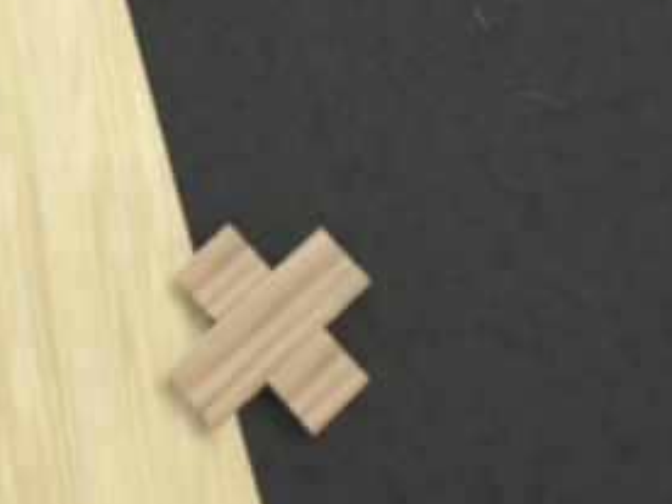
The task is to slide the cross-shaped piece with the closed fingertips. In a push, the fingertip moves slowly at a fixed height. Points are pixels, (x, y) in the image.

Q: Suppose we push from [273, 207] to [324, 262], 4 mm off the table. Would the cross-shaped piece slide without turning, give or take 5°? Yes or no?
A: No
